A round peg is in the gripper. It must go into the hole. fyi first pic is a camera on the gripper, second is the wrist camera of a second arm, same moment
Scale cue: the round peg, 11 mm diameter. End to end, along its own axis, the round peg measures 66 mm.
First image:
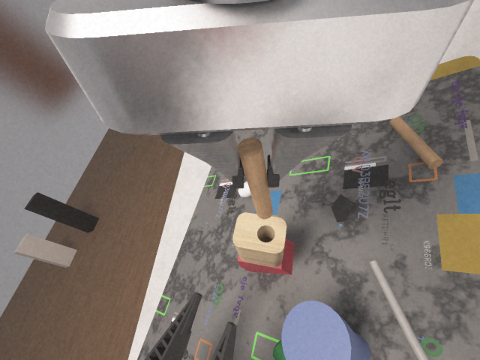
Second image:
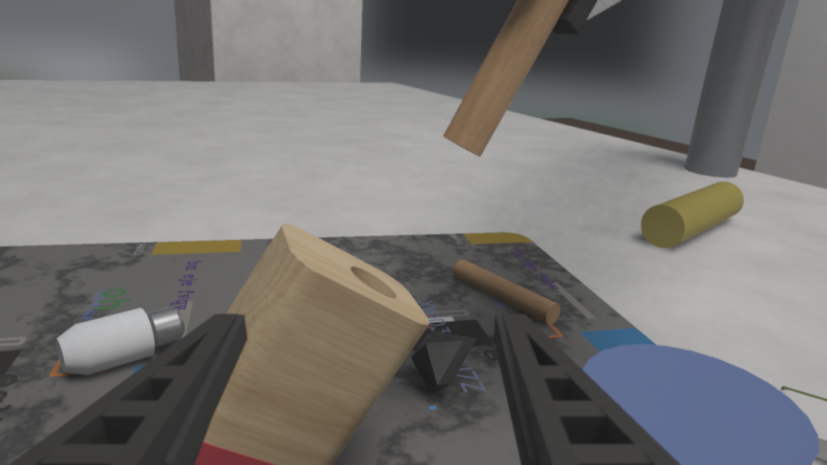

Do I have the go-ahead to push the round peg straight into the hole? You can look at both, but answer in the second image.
Not yet. Tilt the round peg's rear end 5° right, pivoting on its tip. Then push it straight in.
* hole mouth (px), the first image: (266, 233)
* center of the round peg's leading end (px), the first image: (264, 211)
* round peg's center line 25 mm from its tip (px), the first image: (260, 192)
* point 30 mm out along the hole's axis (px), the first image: (265, 219)
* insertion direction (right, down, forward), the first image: [0.11, 0.52, 0.85]
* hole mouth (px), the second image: (373, 282)
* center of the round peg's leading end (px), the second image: (461, 146)
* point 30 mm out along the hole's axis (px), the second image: (437, 186)
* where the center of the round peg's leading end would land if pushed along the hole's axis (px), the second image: (372, 280)
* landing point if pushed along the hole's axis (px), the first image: (265, 232)

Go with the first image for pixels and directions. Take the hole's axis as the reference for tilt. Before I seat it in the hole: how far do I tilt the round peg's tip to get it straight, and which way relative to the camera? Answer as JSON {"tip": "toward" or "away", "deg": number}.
{"tip": "away", "deg": 2}

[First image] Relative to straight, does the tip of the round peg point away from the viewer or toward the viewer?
toward
